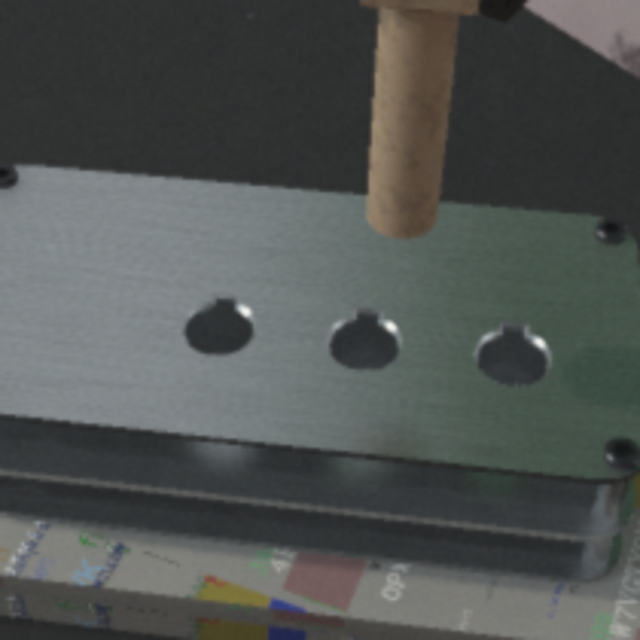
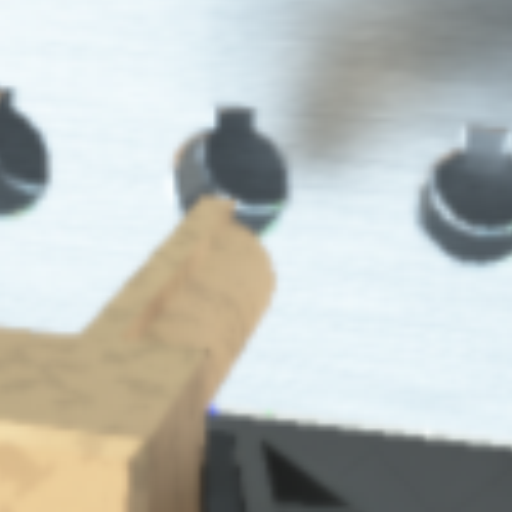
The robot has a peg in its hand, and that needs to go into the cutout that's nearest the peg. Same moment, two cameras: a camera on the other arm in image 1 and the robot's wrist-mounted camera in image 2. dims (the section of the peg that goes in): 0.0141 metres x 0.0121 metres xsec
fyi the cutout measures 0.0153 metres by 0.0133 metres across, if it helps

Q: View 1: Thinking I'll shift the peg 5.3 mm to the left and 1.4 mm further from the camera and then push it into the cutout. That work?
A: Yes. It's already straight, so go ahead.
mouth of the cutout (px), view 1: [364, 342]
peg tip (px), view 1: [401, 218]
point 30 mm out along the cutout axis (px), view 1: [370, 227]
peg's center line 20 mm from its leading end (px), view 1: [409, 127]
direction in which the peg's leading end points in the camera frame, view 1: [0.00, 0.73, 0.69]
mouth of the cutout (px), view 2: [229, 185]
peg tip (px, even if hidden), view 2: [215, 276]
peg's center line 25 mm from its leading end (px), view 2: [159, 352]
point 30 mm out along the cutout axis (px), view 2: [171, 249]
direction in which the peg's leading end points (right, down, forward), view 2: [0.22, -0.27, 0.94]
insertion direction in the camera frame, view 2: [0.23, -0.27, 0.93]
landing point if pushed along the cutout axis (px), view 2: [274, 199]
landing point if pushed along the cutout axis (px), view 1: [391, 349]
